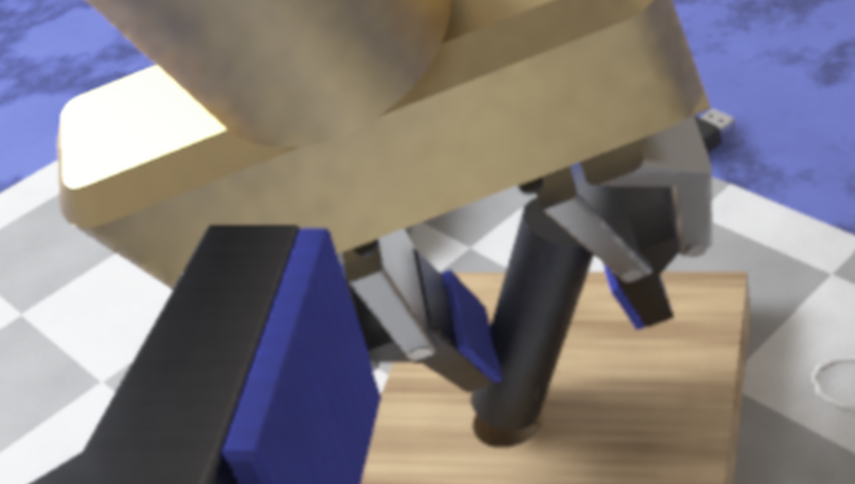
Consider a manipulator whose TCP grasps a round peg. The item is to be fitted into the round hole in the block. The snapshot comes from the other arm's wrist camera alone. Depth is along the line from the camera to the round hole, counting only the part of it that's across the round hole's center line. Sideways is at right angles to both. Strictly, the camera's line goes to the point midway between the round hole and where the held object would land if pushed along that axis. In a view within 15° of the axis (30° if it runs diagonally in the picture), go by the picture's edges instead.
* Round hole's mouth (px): (508, 419)
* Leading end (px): (505, 403)
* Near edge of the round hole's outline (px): (517, 445)
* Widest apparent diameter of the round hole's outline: 75 px
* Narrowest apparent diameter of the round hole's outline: 54 px
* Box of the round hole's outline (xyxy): [472, 391, 545, 448]
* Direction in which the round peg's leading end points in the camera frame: [-0.31, 0.73, 0.61]
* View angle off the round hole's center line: 42°
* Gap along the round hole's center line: 0.6 cm
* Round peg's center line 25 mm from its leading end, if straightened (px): (484, 340)
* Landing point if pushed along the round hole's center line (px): (510, 416)

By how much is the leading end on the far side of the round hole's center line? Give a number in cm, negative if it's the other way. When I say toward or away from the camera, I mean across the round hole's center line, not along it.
0.1

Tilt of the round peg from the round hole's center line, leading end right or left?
Left

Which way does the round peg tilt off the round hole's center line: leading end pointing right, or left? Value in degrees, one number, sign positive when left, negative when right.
25
